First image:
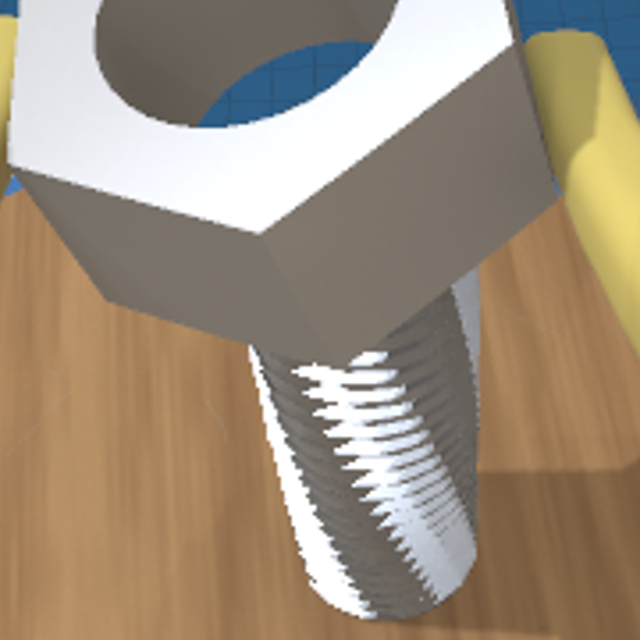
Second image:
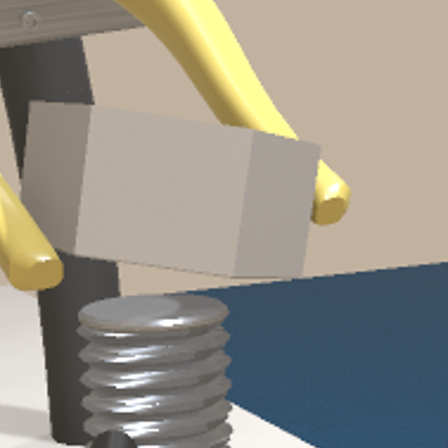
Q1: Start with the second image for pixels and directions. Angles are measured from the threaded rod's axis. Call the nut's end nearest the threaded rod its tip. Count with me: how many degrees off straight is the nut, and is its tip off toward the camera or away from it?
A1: 4.7 degrees, toward the camera.
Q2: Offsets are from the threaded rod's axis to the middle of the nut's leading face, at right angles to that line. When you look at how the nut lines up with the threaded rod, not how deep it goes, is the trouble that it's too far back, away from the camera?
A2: Yes
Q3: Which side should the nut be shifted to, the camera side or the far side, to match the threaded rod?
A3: The camera side, 2 mm.
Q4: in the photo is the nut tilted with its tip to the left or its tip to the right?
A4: left
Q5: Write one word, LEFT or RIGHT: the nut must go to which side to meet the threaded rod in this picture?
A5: LEFT
